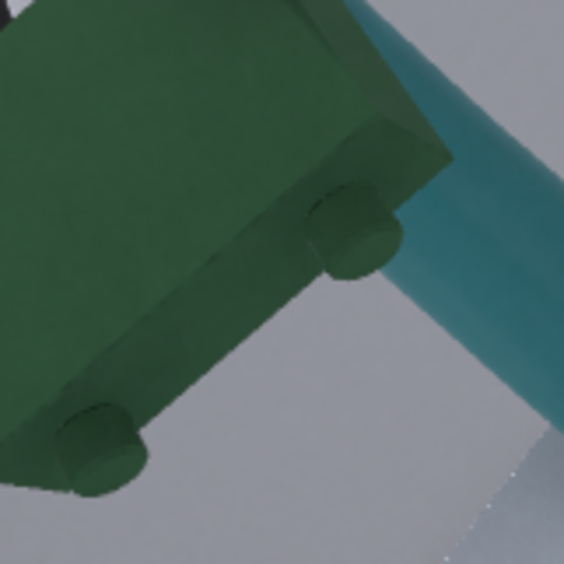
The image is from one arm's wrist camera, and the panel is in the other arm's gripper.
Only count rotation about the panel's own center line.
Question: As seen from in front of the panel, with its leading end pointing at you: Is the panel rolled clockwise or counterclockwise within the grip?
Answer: clockwise
